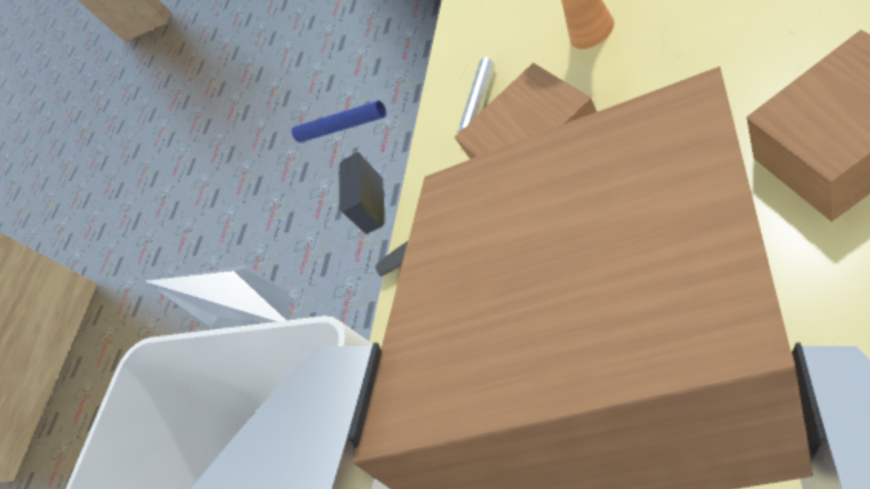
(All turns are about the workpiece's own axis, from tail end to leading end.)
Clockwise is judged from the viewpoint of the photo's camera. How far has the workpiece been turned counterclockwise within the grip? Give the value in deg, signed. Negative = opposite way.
21
